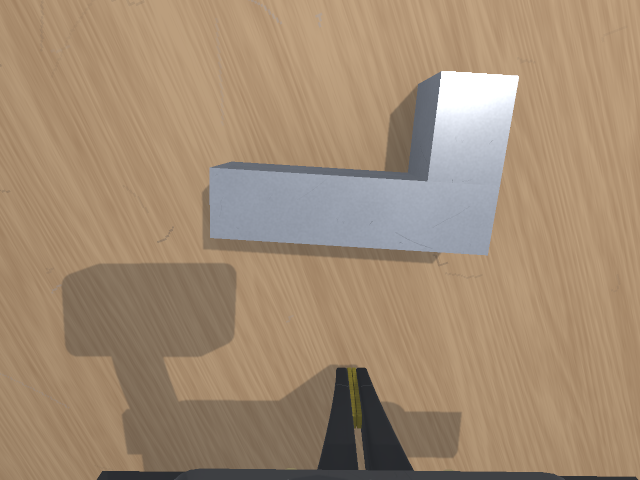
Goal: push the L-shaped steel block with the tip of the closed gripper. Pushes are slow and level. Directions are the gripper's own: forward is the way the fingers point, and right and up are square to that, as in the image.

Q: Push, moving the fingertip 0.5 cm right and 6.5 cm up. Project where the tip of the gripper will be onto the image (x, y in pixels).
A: (372, 197)

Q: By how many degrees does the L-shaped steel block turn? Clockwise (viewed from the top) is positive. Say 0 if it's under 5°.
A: 0
